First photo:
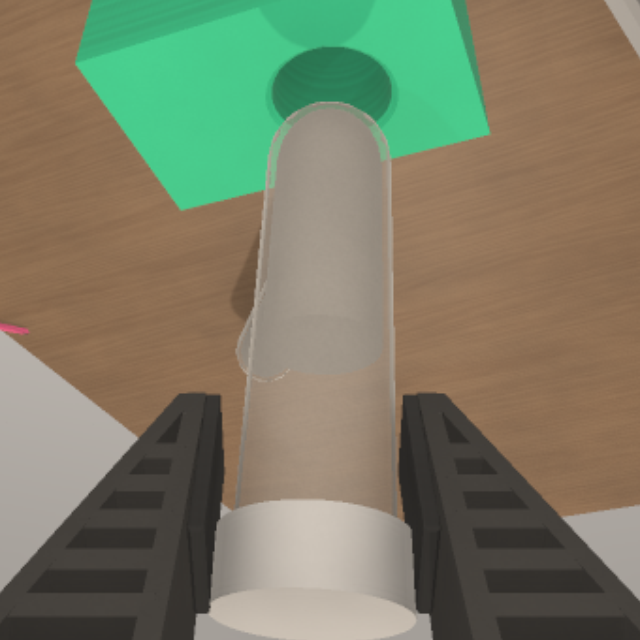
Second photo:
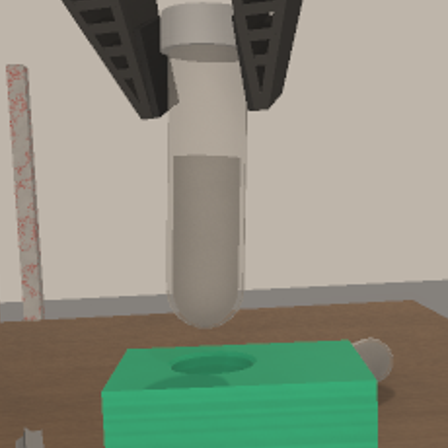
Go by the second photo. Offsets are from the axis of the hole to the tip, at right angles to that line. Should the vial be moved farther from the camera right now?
Yes
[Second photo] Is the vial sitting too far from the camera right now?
No
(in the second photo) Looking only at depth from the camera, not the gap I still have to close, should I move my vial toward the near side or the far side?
Toward the far side.
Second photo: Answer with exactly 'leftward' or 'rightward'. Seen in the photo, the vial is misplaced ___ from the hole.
leftward
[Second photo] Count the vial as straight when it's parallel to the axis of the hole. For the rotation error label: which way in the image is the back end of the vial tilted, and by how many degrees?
Right, 3°
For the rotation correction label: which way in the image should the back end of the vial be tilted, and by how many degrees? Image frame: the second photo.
Left, 3°
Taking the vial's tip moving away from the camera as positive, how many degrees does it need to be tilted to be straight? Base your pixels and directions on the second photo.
2°
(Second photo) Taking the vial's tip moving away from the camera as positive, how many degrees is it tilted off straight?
-2°
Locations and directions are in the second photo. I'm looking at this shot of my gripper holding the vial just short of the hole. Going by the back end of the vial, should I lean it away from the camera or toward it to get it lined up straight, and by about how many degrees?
Toward the camera, 2°
